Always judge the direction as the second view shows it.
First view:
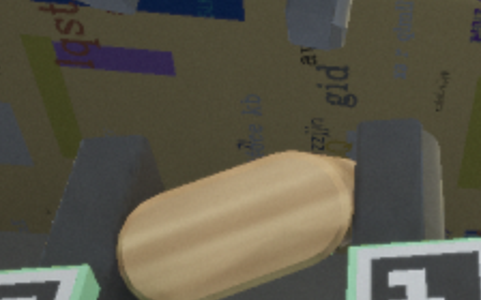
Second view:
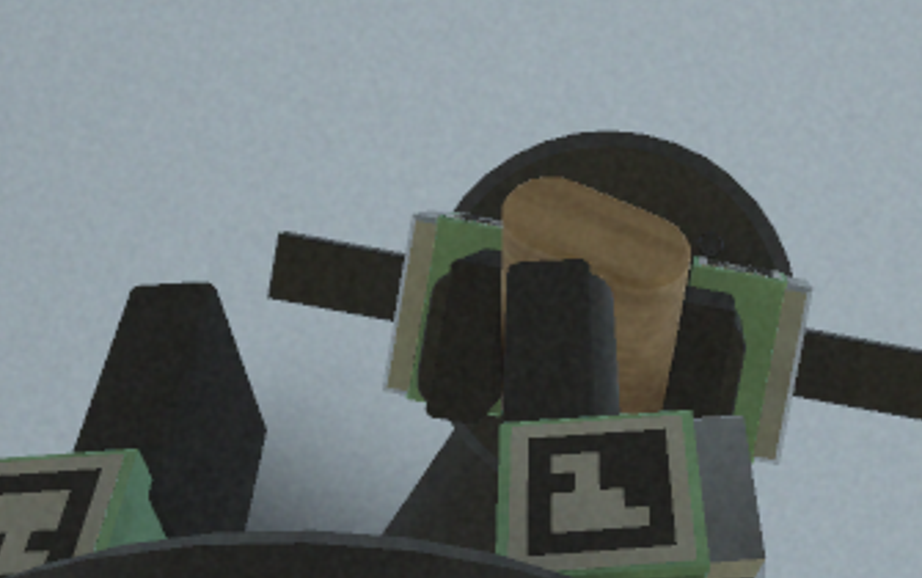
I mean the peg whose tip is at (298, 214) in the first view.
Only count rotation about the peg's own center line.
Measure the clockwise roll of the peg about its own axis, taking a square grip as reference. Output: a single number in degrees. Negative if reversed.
16
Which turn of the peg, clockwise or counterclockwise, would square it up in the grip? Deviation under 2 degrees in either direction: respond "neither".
counterclockwise
